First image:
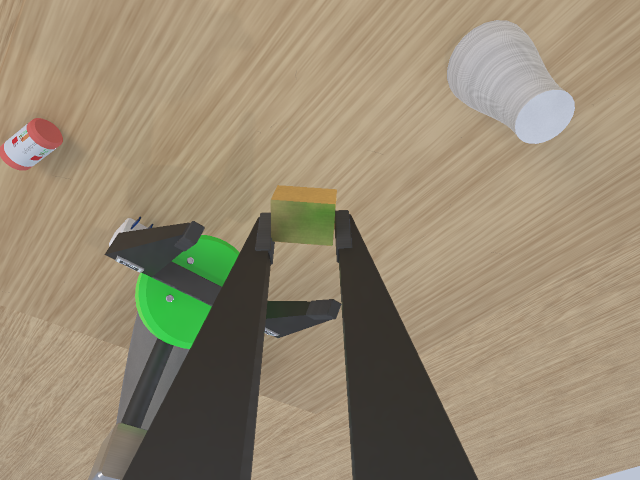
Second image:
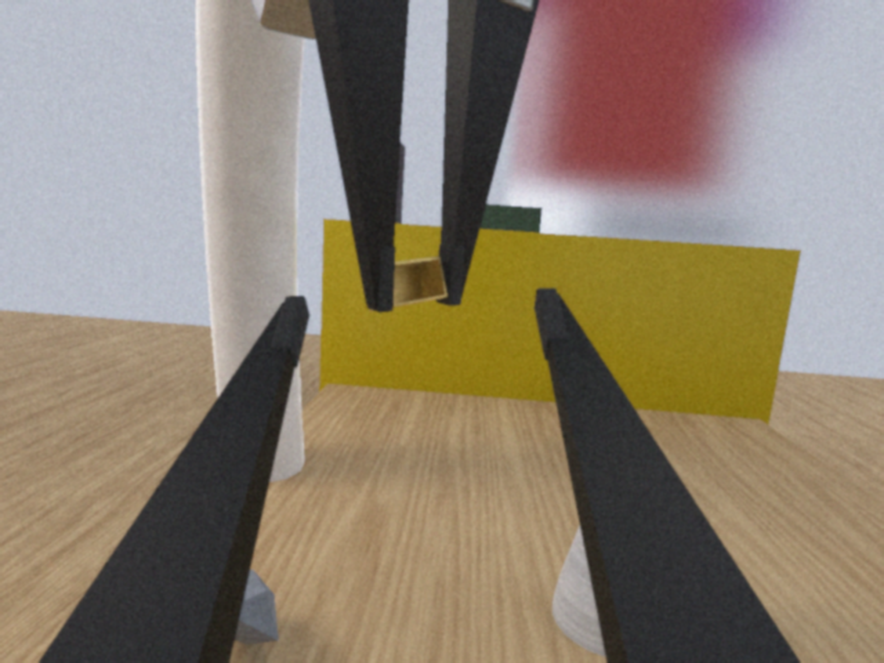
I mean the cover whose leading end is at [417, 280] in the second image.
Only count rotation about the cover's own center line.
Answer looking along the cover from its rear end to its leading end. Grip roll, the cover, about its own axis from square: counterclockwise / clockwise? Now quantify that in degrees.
clockwise, 5°
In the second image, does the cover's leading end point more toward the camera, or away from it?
toward
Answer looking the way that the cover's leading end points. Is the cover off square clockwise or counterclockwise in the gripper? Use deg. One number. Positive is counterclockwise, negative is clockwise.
-5
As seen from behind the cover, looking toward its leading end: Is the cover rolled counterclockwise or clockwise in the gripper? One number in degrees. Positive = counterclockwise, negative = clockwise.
-5
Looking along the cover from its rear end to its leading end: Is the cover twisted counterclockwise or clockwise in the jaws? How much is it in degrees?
clockwise, 5°
